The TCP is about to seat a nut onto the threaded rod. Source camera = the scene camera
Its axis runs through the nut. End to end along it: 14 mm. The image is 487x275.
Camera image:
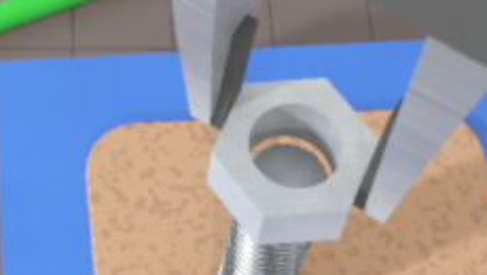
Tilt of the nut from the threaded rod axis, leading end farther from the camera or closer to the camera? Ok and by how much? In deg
2° farther
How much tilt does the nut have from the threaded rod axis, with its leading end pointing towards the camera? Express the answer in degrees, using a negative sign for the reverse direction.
-2
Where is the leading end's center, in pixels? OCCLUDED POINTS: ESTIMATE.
x=287, y=177
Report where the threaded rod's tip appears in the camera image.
x=287, y=179
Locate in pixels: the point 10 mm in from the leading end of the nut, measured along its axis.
x=293, y=154
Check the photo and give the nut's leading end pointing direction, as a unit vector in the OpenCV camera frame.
[0.01, 0.53, 0.85]
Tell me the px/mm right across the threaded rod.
5.5
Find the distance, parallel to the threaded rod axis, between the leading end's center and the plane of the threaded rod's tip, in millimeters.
0.8 mm
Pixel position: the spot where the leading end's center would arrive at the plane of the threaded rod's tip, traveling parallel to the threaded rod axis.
x=286, y=179
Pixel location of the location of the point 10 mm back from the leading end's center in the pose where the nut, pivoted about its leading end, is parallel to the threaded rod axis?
x=294, y=152
